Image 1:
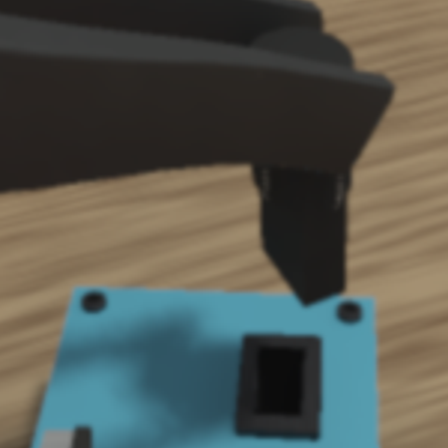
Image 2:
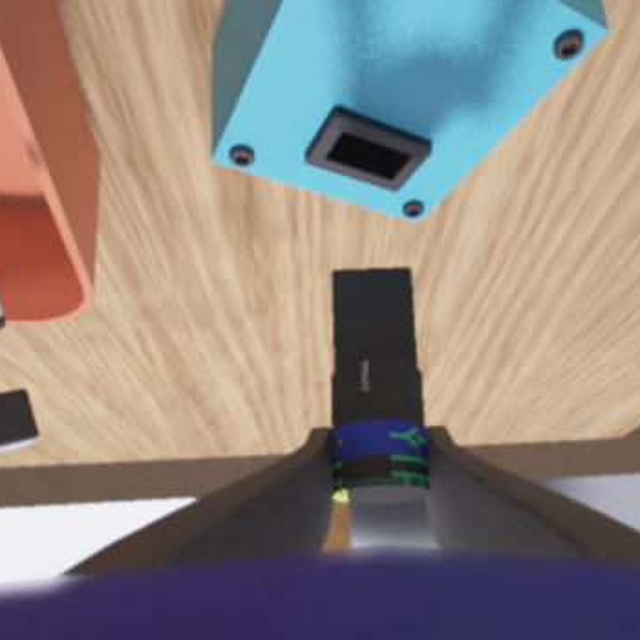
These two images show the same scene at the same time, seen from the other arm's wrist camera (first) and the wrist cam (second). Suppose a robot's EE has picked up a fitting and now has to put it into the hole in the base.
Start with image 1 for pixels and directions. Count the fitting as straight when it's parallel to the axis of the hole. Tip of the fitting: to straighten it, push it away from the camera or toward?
Toward
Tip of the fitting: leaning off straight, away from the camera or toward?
Away
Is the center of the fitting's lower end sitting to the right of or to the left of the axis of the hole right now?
right
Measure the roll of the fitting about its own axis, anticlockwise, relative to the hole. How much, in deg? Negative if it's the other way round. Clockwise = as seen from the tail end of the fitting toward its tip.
+30
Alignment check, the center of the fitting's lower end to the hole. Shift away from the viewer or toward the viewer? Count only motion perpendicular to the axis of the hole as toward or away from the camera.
toward
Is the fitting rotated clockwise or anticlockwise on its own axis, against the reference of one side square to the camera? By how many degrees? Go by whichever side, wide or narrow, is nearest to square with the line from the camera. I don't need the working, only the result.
anticlockwise, 28 degrees
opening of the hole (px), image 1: (280, 379)
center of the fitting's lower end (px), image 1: (302, 271)
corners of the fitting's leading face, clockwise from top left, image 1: (263, 251), (301, 237), (344, 293), (304, 308)
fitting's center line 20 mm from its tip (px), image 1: (301, 192)
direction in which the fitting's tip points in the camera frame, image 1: [0.06, 0.83, 0.56]
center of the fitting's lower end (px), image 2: (371, 278)
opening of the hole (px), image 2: (368, 158)
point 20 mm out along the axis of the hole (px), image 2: (375, 233)
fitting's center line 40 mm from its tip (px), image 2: (379, 448)
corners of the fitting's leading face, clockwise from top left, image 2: (333, 269), (409, 266), (407, 286), (335, 289)
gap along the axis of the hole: 28.5 mm
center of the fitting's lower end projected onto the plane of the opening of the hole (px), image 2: (363, 171)
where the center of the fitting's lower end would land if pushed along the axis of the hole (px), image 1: (303, 376)
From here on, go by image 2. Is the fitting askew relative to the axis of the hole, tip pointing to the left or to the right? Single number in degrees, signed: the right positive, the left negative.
+2
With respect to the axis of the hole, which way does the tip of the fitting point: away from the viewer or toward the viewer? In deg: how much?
away, 1 degree
